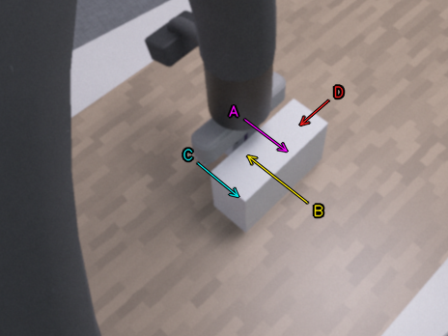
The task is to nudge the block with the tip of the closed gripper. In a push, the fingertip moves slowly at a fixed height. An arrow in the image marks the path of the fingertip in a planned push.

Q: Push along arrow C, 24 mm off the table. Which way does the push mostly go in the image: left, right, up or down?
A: right

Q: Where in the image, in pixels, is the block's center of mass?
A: (270, 165)

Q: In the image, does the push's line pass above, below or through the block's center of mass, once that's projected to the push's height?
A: Below it

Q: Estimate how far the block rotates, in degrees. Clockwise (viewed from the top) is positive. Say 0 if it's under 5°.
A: -21
